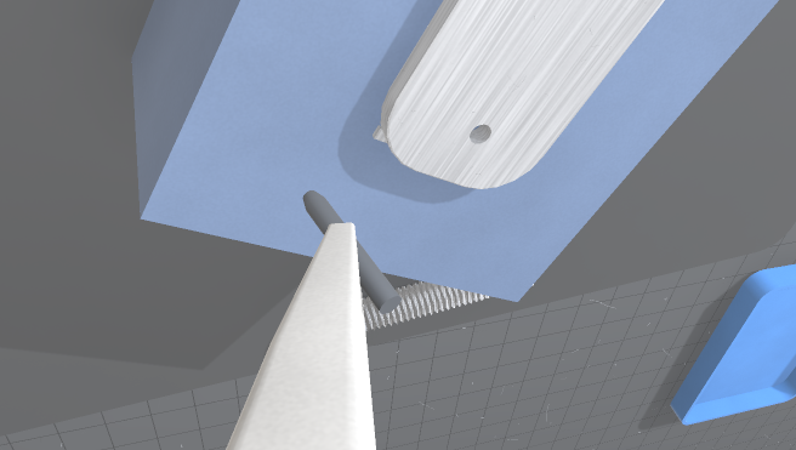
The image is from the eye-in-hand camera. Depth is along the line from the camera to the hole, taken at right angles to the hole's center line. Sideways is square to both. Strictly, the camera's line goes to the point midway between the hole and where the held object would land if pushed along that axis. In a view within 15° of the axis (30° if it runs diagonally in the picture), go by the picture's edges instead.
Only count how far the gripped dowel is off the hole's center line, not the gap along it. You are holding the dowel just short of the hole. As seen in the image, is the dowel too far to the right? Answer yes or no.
No
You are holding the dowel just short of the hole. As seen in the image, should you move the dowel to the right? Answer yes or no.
Yes
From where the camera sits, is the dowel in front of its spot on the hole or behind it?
in front
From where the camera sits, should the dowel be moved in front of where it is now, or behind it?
behind
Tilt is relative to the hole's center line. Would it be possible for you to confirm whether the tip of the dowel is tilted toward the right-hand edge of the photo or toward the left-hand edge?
It is tilted toward the left-hand edge.
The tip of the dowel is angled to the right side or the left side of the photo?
It is angled to the left side.
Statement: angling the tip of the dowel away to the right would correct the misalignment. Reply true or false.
true
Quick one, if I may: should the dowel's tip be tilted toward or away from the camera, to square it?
Away
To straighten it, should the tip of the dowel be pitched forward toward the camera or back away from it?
The tip should be pitched back away from the camera.
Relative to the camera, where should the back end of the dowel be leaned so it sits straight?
Toward the camera
